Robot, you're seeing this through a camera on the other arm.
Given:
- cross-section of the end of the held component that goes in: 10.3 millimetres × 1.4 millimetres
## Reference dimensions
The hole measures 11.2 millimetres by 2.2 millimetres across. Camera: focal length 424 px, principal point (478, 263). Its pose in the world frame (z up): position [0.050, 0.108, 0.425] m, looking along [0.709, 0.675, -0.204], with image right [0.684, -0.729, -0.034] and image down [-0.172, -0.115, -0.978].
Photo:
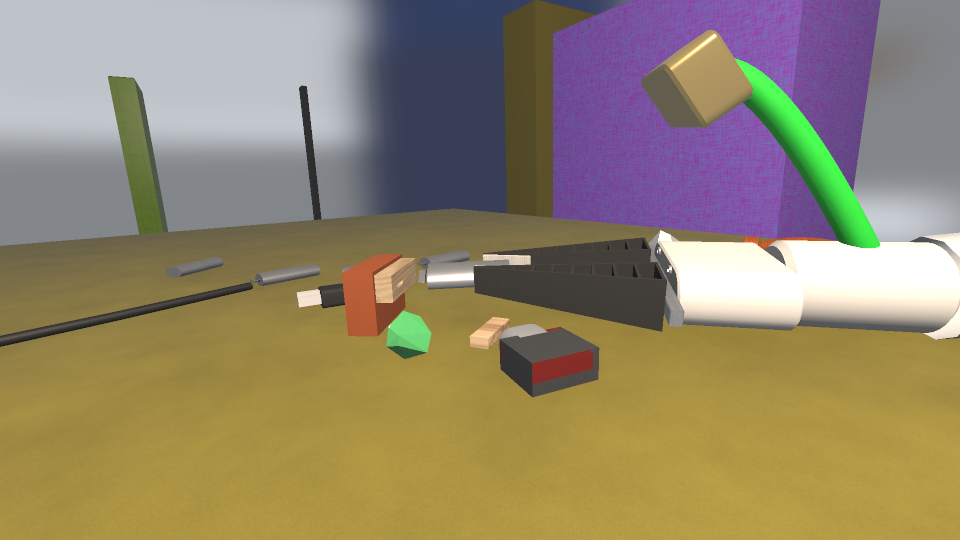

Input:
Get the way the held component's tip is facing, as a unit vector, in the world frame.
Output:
[-0.69, 0.72, -0.02]
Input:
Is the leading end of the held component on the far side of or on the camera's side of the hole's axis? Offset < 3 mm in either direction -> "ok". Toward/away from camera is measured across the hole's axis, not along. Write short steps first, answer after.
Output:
Tip at (418, 276), hole at (400, 284)
Gap along the axis ≈ 8.0 mm
Pushed straight in, it lands at (406, 276)
Its miss has a component of 6.2 px away from the camera
Scale that way ≈ 0.5 px/mm
Offset = 6.2 / 0.5 = 12.4 mm
Final answer: far side
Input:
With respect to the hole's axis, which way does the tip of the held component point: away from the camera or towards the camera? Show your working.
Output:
If it were straight, the held component would be seen about 75° from end-on
It's seen about 82° from end-on
Its rear end leans 82 - 75 = 7° away from the camera, so its tip points towards the camera
Final answer: towards
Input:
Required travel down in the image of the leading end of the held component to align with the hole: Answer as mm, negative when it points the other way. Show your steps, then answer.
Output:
Tip at (418, 276), hole at (400, 284)
Gap along the axis ≈ 8.0 mm
Pushed straight in, it lands at (406, 276)
Its miss has a component of 7.2 px up in the image
Scale that way ≈ 1.64 px/mm
Offset = 7.2 / 1.64 = 4.4 mm
Final answer: 4.4
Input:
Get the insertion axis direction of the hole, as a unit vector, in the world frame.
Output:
[-0.59, 0.81, 0.00]
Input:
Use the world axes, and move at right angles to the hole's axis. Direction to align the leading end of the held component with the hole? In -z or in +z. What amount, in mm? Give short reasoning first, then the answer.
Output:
Move down in the image ≈ 4.4 mm, along [-0.20, -0.14, -0.97]
Move away from the camera ≈ -12.6 mm, along [0.78, 0.57, -0.25]
z: 4.4 × -0.97 + -12.6 × -0.25 = -1.1 mm
Final answer: 1.1 mm -z
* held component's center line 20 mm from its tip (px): (451, 275)
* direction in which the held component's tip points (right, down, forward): [-1.00, 0.05, 0.00]
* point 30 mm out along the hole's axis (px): (449, 284)
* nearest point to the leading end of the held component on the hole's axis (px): (413, 284)
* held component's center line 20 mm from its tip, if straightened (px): (450, 276)
